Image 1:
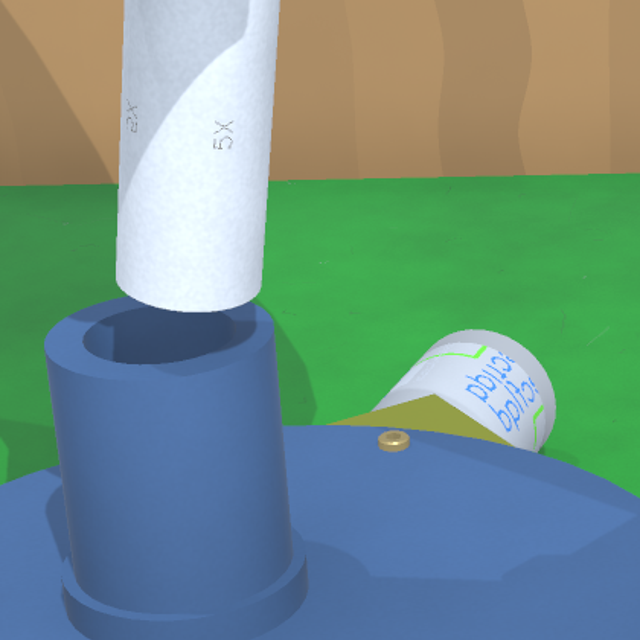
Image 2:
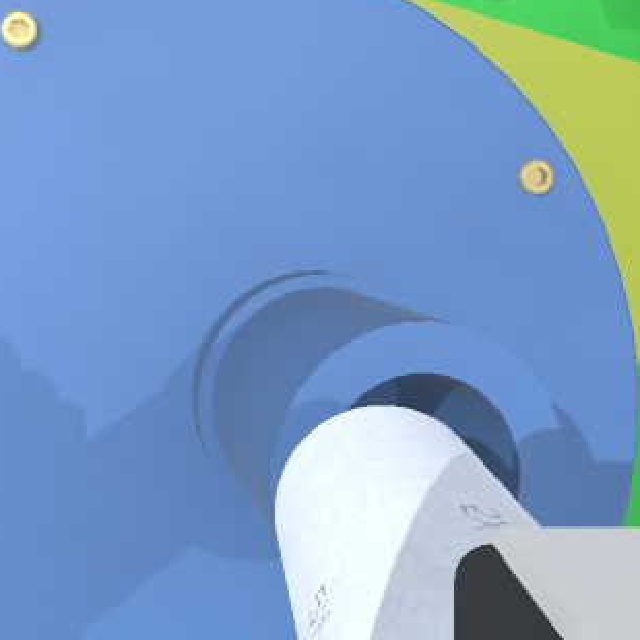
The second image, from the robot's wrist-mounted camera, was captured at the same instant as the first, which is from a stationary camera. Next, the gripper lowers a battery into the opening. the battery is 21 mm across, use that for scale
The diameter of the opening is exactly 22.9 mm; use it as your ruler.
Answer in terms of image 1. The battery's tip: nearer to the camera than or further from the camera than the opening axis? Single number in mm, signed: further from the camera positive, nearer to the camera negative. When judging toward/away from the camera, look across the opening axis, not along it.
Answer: -6.8

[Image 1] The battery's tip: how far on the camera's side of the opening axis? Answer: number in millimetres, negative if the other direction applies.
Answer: 6.8

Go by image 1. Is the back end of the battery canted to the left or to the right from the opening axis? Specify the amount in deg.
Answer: Right, 8°

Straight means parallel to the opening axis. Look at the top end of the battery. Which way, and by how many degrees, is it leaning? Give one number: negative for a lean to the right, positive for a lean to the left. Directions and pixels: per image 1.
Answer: -8°

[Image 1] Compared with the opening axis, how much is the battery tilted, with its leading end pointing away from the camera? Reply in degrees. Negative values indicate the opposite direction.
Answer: 5

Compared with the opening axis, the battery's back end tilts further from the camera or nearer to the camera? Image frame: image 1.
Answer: Nearer
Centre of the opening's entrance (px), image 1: (159,333)
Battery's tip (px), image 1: (188,282)
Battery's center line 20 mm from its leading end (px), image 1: (194,155)
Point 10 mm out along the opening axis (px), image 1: (153,271)
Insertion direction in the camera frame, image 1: [0.01, 0.90, 0.44]
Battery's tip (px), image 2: (381,511)
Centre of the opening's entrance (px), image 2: (422,477)
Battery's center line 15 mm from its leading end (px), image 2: (418,583)
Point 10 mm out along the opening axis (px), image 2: (461,507)
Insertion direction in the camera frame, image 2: [-0.14, 0.06, 0.99]
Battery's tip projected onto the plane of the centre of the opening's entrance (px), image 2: (348,479)
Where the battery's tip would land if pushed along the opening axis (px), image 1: (195,348)
